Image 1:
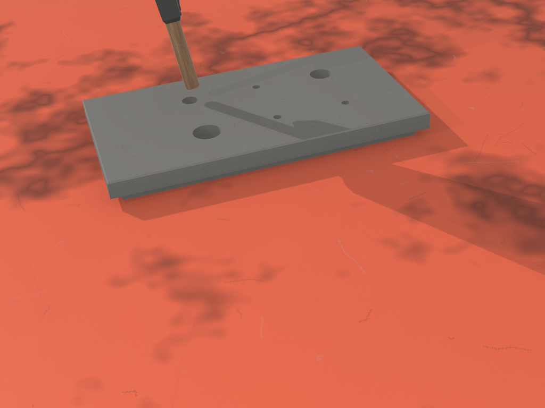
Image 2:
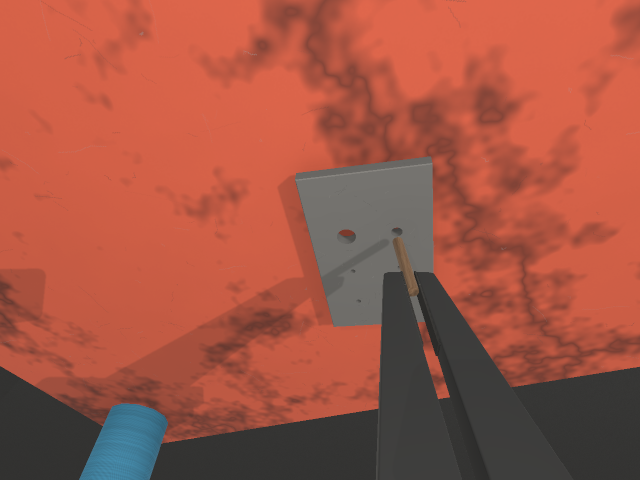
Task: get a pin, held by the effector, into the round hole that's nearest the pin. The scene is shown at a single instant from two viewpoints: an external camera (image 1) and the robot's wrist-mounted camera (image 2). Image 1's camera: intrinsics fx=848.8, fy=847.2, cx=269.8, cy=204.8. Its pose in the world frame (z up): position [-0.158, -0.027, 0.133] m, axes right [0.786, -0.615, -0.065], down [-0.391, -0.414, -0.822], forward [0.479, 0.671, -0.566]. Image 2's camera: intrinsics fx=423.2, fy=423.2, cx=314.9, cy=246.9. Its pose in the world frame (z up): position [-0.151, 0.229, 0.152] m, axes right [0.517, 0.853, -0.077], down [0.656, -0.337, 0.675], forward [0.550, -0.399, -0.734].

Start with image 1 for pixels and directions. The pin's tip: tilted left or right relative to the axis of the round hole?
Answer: Right
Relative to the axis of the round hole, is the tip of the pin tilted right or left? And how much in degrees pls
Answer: Right, 9.4°
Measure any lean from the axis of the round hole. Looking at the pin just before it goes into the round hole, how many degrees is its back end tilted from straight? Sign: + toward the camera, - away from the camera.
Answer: -4.6°
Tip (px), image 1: (192, 86)
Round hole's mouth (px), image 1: (189, 100)
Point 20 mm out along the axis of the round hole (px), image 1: (182, 42)
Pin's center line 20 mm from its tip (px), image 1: (174, 27)
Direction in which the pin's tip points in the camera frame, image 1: [0.24, 0.83, 0.50]
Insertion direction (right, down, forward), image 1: [0.06, 0.82, 0.57]
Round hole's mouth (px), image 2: (396, 232)
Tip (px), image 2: (397, 241)
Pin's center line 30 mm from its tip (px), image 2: (410, 284)
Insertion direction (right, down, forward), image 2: [0.08, -0.68, 0.73]
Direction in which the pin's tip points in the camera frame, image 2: [0.00, -0.55, 0.84]
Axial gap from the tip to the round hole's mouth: 5 mm
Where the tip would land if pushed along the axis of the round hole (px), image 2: (396, 234)
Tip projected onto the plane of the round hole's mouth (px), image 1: (194, 99)
